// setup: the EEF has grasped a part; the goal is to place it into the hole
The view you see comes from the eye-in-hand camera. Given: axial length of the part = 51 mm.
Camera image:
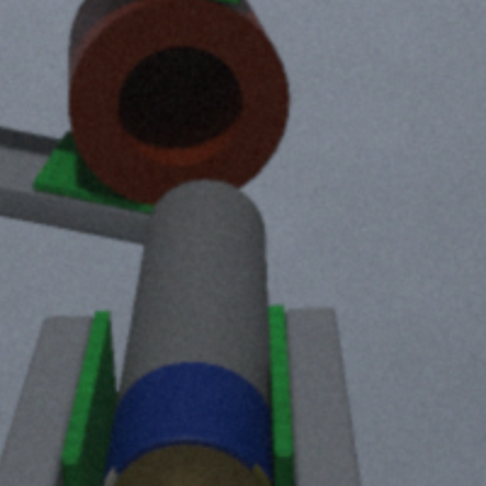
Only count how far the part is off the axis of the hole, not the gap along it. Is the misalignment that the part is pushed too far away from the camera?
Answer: Yes
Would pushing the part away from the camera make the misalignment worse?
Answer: Yes
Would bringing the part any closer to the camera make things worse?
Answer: No
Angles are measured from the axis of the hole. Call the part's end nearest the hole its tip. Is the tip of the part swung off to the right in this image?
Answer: Yes.
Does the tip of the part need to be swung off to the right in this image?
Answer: No.
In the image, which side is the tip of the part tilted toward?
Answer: Right
